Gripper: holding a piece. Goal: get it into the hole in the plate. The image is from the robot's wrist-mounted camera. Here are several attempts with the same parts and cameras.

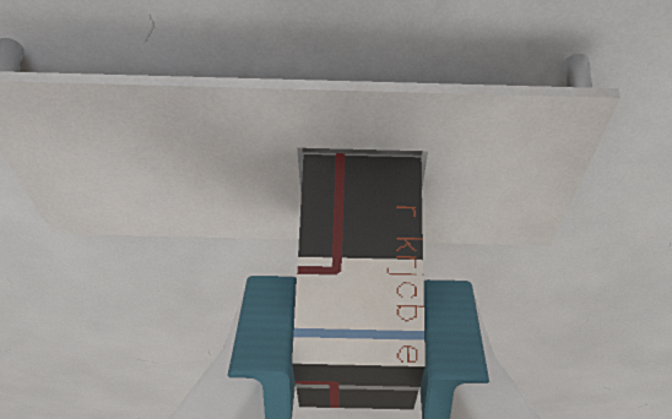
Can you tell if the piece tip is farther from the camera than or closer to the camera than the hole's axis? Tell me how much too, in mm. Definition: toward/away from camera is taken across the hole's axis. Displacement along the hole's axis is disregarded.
0 mm
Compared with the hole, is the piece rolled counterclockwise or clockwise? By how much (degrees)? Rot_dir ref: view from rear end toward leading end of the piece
0°
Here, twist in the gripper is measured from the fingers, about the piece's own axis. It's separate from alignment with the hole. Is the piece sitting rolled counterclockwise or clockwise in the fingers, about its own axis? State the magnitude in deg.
0°
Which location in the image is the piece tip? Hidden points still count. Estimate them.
(361,188)
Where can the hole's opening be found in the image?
(361,188)
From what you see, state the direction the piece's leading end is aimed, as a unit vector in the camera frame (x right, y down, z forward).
[0.02, -0.92, 0.39]

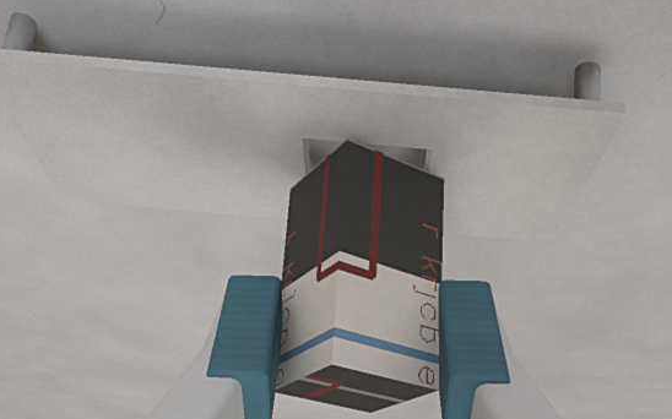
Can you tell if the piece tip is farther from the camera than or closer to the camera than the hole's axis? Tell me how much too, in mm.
closer, 3 mm
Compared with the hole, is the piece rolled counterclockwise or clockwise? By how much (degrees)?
clockwise, 32°
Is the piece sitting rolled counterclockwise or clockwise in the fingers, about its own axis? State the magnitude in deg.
clockwise, 31°
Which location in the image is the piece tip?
(365,183)
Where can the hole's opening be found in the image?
(365,178)
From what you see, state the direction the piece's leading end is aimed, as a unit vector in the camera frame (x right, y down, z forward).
[0.05, -0.95, 0.31]

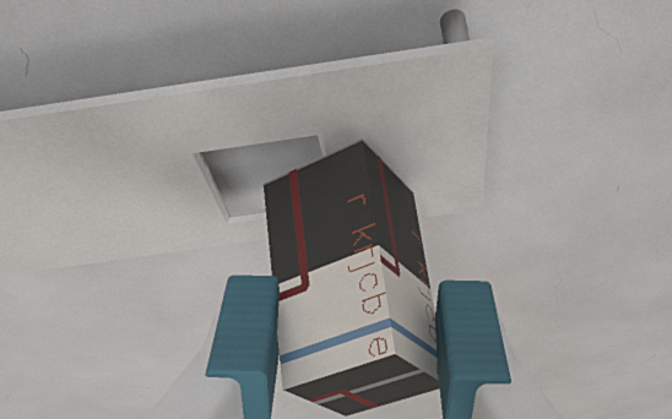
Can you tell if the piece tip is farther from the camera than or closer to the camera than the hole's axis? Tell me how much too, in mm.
0 mm
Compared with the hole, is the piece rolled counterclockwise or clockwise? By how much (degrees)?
counterclockwise, 23°
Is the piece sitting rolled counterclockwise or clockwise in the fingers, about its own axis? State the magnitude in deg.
counterclockwise, 30°
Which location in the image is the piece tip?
(340,188)
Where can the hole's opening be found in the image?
(270,182)
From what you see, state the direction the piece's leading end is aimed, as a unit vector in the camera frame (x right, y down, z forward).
[-0.13, -0.92, 0.37]

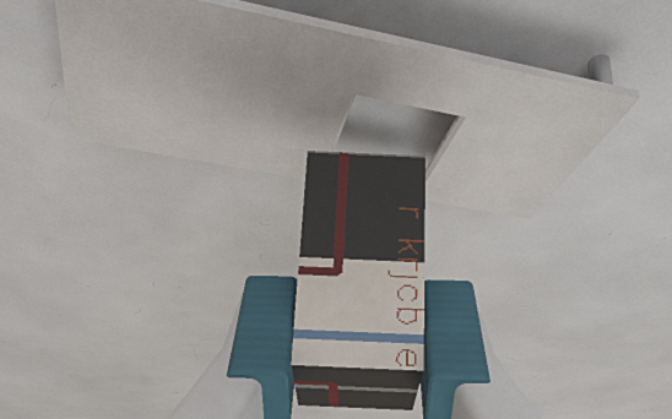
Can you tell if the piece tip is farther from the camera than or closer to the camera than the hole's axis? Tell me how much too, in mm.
closer, 11 mm
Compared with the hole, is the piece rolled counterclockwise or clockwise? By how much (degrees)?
counterclockwise, 14°
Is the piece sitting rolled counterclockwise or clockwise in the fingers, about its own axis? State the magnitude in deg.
0°
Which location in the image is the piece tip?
(365,186)
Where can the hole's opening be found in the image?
(392,141)
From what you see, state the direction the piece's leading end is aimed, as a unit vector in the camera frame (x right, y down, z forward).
[0.04, -0.93, 0.36]
